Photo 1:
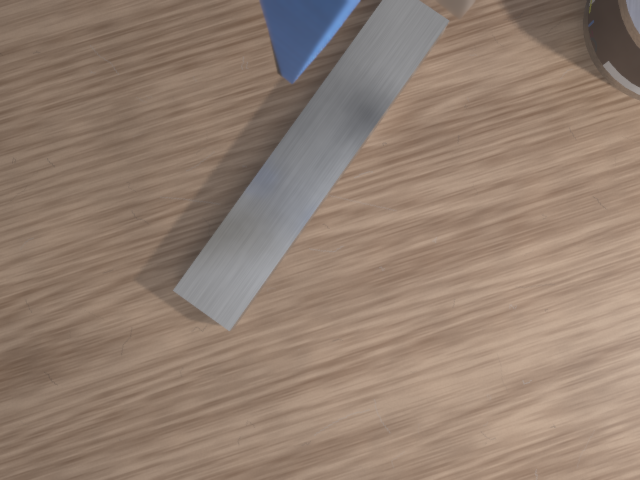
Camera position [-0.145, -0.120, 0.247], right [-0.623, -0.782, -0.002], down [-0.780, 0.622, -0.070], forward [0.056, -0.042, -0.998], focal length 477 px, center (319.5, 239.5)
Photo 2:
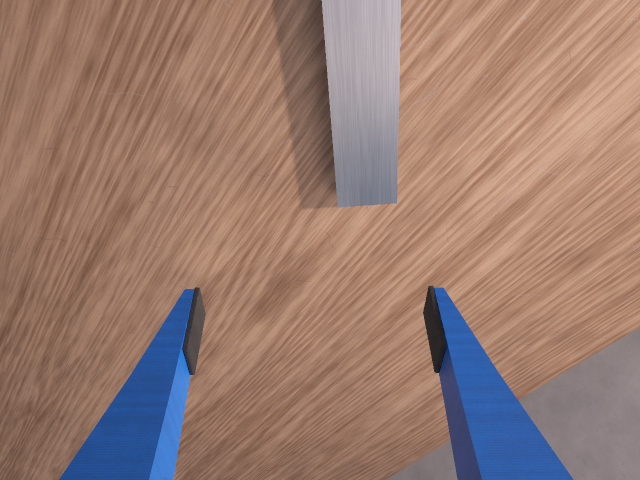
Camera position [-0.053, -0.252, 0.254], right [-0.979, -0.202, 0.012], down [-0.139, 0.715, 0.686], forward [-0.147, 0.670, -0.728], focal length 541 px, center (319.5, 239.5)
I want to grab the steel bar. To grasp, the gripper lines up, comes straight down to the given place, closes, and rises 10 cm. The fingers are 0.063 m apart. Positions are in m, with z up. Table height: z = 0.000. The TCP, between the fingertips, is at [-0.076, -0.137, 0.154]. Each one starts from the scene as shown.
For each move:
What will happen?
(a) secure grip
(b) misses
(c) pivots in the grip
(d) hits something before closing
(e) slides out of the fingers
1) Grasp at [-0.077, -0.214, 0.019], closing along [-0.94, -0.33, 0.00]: b
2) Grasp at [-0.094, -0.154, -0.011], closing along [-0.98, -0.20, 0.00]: d
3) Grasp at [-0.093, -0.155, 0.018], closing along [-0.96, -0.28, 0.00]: b
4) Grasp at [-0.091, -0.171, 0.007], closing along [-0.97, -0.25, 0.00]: a
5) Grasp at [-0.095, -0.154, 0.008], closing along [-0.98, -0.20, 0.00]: a
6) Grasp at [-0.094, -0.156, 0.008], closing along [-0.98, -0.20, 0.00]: a
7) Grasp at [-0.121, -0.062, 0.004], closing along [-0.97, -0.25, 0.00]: c
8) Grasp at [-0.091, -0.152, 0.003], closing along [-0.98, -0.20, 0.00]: a
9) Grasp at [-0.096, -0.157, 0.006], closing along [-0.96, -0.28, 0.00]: a
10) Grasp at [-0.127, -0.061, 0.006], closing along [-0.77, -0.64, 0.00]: e
